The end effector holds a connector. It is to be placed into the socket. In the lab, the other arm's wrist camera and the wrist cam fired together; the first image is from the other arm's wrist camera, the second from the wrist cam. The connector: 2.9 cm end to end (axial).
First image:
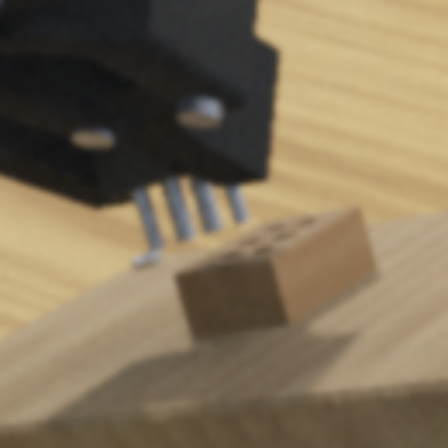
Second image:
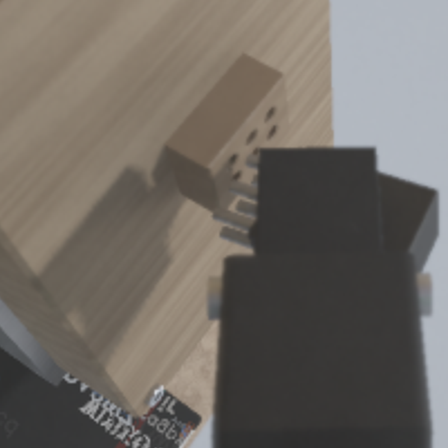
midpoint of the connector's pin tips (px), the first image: [200, 236]
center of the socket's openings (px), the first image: [266, 238]
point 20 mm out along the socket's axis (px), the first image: [221, 76]
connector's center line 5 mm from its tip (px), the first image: [188, 195]
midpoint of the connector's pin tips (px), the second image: [235, 196]
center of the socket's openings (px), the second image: [253, 147]
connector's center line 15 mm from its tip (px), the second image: [326, 226]
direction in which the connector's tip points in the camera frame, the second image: [-0.90, -0.29, 0.32]
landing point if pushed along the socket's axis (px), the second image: [215, 184]
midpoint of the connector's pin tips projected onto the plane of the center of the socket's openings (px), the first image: [209, 266]
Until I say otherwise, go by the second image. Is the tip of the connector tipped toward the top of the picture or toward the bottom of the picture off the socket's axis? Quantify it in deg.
down, 10°
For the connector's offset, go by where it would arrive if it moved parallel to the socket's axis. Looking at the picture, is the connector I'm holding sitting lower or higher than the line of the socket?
lower
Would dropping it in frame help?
No
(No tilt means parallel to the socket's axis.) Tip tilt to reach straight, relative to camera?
3° toward the camera.
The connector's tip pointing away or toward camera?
away
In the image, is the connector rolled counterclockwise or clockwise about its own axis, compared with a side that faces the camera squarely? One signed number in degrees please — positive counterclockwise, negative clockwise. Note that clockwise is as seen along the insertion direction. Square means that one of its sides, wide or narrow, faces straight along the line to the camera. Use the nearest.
-28
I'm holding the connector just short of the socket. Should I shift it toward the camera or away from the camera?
I should shift it away from the camera.
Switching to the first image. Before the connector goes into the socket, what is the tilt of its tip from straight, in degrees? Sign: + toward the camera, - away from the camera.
+11°
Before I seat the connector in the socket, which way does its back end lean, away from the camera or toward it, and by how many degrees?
Away from the camera, by 11 degrees.
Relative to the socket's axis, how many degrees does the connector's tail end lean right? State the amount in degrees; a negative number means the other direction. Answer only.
0
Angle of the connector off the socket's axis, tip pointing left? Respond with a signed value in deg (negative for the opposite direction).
0
